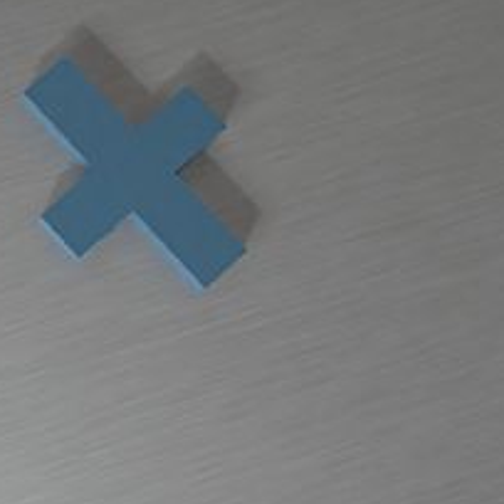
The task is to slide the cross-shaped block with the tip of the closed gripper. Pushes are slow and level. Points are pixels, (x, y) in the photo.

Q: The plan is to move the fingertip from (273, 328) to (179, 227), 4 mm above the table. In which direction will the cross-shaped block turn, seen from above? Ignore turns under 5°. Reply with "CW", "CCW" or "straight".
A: straight
